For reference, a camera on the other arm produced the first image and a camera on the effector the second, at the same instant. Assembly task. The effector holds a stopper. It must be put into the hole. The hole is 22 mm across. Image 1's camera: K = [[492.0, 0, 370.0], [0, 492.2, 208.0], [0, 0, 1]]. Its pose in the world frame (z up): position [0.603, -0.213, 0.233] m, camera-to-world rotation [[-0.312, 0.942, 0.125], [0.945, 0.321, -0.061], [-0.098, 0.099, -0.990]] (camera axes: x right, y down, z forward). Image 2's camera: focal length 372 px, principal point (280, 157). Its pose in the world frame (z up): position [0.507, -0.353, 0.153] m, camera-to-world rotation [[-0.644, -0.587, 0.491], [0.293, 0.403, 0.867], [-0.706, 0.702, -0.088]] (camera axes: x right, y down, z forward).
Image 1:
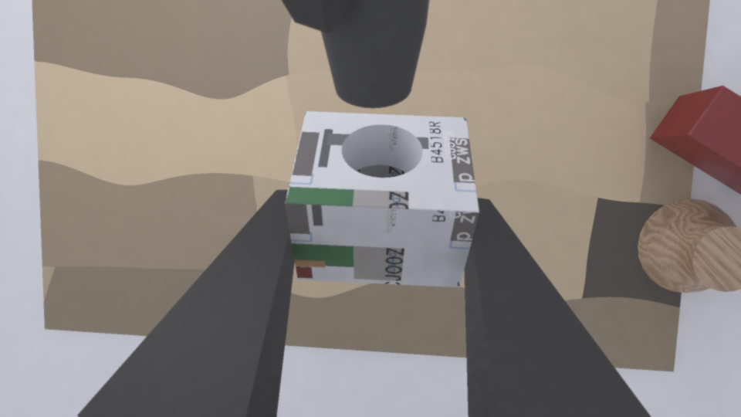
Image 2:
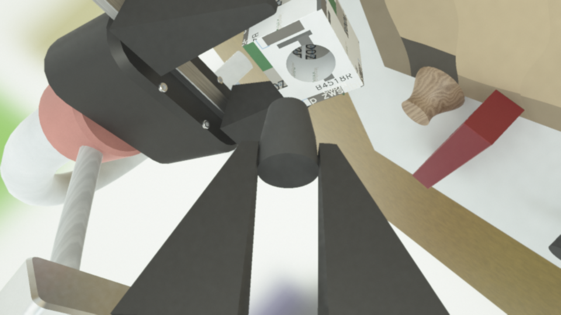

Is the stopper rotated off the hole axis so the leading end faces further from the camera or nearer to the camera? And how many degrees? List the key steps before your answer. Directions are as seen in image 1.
Leading end at (373, 87)
10 mm back along its center line: (373, 43)
If it were straight, that would be at (374, 45)
The difference has a component of 1.2 px further from the camera
At about 2.5 px/mm, that's 1.2 / 2.5 = 0.5 mm
Its rear end leans asin(0.5 / 10) = 3° that way, so its leading end points nearer to the camera
So: 3° nearer

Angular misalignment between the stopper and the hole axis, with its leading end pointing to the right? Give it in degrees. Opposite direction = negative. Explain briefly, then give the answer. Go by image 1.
Leading end at (373, 87)
10 mm back along its center line: (373, 43)
If it were straight, that would be at (374, 45)
The difference has a component of 1.3 px to the left
At about 4.9 px/mm, that's 1.3 / 4.9 = 0.3 mm
Its rear end leans asin(0.3 / 10) = 2° that way, so its leading end points to the right
So: 2

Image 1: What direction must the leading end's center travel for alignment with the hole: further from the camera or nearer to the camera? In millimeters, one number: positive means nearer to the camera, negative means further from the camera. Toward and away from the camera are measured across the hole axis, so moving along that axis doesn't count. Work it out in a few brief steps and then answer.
Image 1: leading end at (373, 87), hole at (382, 149)
Image 2: leading end at (288, 111), hole at (310, 64)
Let g be the gap along the axis, d the offset away from image 1's camera, and s the offset to the right in image 1
s ≈ -2.6 mm
In image 1 it looks 13.5 mm out along the axis: 0.76 g + 0.65 d + 0.01 s = 13.5
In image 2 it looks 18.7 mm out along the axis: 0.67 g - 0.34 d + 0.66 s = 18.7
Solving: g = 25.8 mm, d = -9.3 mm
So: -9.3
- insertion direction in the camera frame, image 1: [-0.01, 0.68, 0.74]
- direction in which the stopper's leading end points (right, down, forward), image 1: [0.01, 0.71, 0.70]
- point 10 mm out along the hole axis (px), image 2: (310, 80)
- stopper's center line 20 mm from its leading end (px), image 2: (288, 150)
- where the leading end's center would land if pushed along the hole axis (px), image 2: (289, 68)
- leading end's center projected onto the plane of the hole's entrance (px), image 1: (371, 173)

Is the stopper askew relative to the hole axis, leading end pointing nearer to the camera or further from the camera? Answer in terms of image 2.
further

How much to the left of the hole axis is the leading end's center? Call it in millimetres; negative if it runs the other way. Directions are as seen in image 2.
9.3
